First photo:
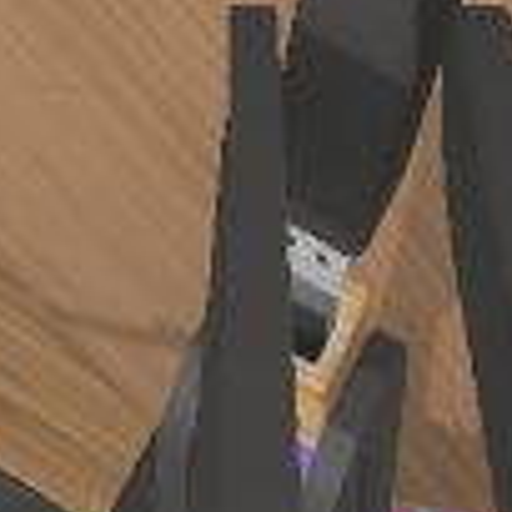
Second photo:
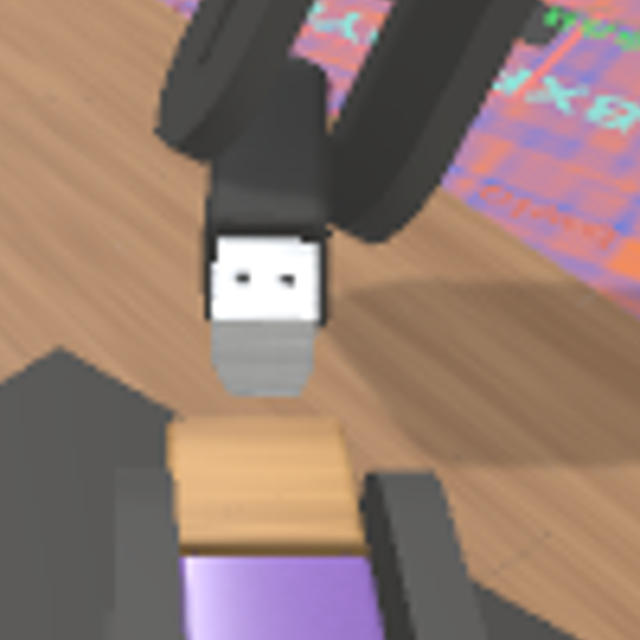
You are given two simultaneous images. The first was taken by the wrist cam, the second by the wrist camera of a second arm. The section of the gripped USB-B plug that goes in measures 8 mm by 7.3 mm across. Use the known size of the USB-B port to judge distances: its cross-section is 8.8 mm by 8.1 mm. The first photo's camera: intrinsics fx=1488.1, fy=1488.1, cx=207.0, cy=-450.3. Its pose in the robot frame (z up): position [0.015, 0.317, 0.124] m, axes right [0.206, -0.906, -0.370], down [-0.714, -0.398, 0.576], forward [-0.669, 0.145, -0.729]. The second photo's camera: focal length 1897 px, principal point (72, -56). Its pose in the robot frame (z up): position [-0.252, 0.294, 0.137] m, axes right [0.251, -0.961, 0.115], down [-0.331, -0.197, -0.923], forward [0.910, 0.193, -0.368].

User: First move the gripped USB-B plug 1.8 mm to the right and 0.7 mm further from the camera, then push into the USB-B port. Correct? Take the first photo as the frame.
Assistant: Not yet. That move goes the wrong way. Swing the gripped USB-B plug's back end 5° to the left and 2° further from the camera, pivoting on its tip. Move the gripped USB-B plug 1.8 mm to the left and 0.7 mm further from the camera. Then push it straight in.
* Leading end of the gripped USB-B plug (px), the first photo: (316, 243)
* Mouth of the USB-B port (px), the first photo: (295, 309)
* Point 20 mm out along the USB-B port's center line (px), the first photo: (298, 209)
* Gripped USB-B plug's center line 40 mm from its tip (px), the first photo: (377, 12)
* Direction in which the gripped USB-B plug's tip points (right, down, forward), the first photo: [-0.07, 0.75, 0.65]
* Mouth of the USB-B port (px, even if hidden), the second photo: (252, 484)
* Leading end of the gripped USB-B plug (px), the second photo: (263, 358)
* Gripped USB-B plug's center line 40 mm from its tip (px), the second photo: (272, 123)
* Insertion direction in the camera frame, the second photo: [-0.01, 0.37, -0.93]
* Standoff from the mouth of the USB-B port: 15.4 mm
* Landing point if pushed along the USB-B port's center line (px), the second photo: (280, 484)
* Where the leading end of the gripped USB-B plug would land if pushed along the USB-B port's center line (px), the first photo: (312, 317)
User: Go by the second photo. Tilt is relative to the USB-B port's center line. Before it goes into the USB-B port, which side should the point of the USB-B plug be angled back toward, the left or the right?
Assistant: It should be angled back toward the right.
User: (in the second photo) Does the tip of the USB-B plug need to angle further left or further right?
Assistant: Further right
